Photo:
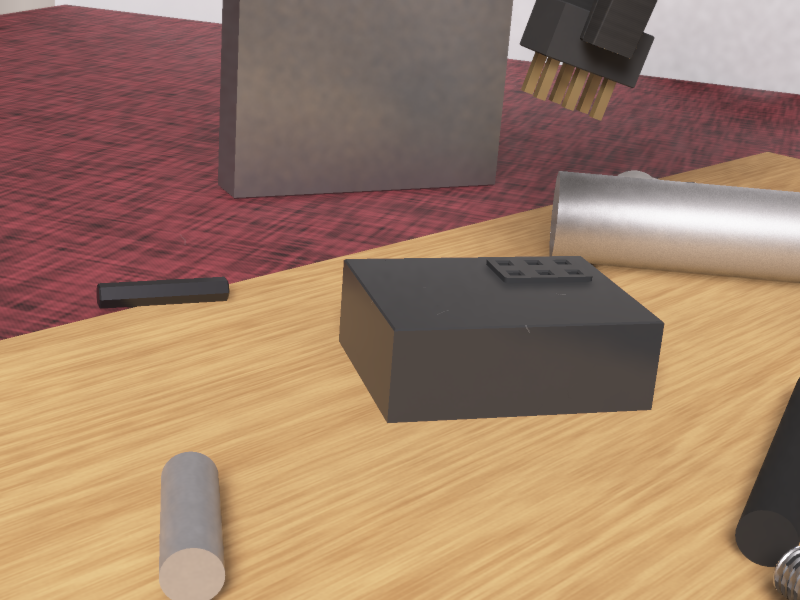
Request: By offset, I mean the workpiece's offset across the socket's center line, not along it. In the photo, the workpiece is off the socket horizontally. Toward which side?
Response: The right side

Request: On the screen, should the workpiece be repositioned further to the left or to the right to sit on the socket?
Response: It should be repositioned further to the left.

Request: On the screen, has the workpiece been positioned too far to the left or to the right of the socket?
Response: It has been positioned too far to the right.

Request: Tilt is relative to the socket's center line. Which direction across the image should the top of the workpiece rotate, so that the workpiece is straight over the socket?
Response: Left

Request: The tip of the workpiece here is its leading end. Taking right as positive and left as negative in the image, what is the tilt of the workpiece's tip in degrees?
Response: -15°

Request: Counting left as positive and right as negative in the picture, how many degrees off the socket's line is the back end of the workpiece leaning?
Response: -15°

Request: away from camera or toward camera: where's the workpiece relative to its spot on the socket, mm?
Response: toward camera, 1.4 mm

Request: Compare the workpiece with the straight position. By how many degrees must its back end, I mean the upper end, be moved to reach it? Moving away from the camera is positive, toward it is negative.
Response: -7°
